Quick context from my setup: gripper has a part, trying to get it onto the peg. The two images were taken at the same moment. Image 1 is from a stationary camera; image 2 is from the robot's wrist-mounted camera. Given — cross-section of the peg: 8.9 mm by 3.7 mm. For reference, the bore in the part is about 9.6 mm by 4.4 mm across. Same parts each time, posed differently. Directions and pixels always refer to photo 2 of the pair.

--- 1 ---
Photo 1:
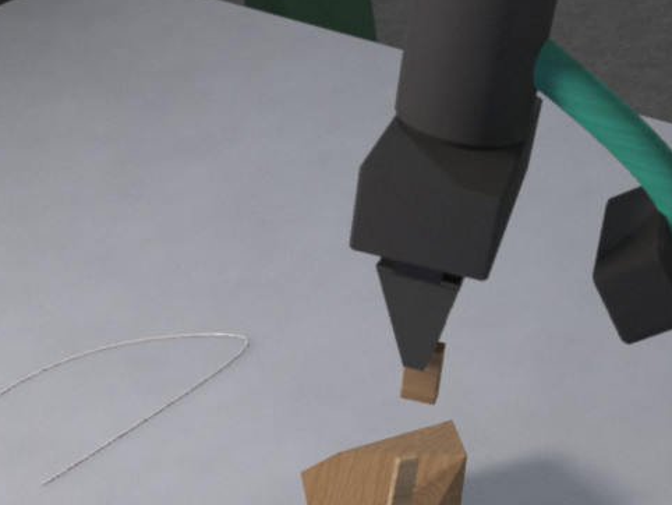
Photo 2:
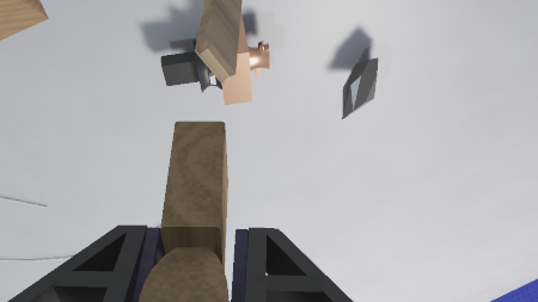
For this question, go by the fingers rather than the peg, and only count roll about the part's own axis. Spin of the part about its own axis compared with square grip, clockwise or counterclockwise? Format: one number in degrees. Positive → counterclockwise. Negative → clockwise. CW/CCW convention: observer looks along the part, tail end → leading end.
0

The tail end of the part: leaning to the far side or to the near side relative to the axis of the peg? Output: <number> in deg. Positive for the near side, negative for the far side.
-2

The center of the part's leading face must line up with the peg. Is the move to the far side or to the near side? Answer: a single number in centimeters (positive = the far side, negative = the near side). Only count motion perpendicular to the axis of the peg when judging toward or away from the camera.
+0.01
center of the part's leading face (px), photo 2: (203, 153)
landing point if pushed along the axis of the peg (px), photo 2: (215, 64)
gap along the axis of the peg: 2.77 cm

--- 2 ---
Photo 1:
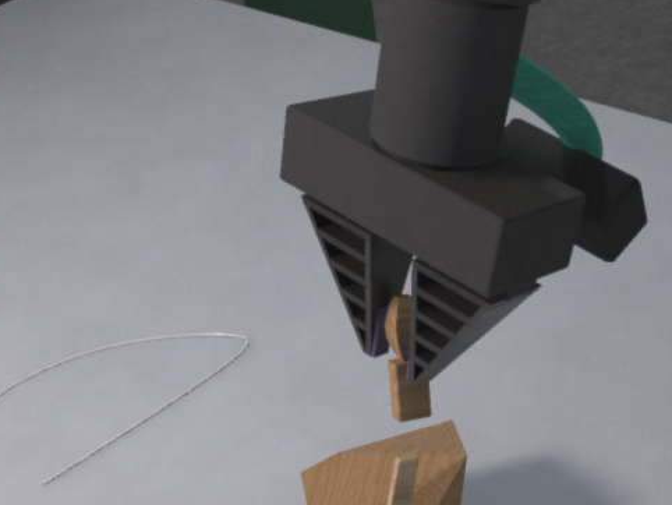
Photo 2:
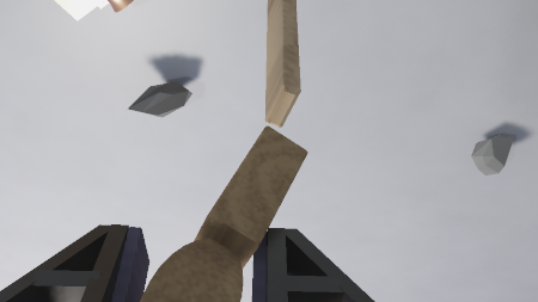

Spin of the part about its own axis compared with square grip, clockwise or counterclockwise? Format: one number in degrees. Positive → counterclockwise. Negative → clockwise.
-24

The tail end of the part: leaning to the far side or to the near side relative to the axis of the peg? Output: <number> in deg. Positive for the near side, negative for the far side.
+3

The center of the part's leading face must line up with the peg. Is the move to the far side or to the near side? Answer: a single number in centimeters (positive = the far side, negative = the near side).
+0.08
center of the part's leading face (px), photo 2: (271, 165)
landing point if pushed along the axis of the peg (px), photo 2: (271, 105)
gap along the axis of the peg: 1.71 cm
